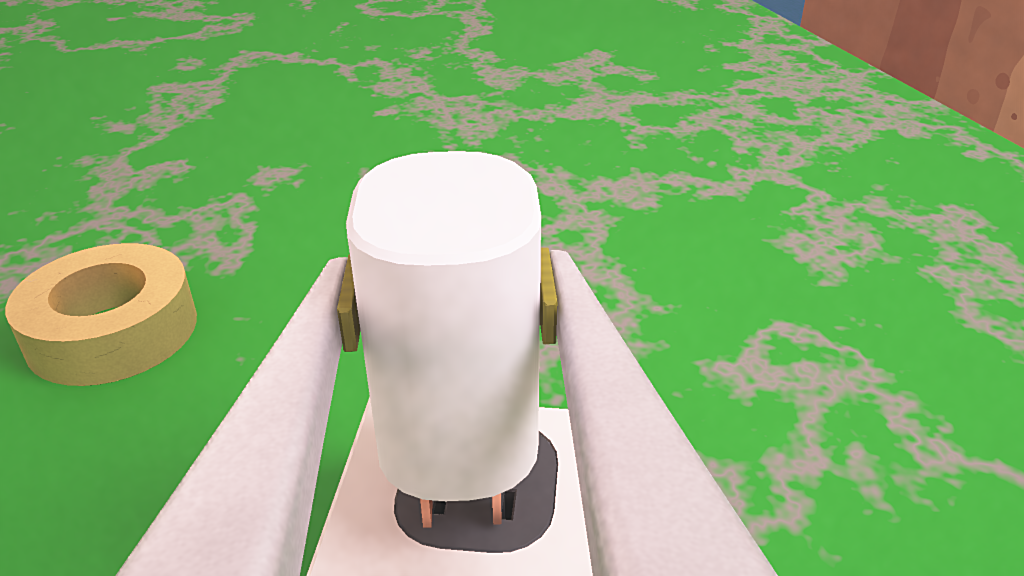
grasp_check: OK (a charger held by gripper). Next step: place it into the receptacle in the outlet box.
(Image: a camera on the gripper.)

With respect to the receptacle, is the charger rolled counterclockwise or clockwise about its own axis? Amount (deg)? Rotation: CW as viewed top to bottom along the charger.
9° counterclockwise
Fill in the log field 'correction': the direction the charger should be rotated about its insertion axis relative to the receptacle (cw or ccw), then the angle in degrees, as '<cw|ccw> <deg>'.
cw 9
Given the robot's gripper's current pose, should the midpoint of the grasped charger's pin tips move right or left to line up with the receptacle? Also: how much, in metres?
0.0031 m right
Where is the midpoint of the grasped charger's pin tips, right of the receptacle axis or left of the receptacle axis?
Left
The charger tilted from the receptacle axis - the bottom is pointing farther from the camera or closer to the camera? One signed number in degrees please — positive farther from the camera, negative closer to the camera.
-1
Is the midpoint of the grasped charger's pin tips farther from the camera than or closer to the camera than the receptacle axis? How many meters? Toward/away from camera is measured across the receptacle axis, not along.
0.0037 m closer
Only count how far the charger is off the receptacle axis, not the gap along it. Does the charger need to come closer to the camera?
No.
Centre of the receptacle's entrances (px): (478, 480)
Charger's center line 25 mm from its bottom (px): (456, 393)
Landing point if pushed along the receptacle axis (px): (462, 496)
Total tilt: 1°
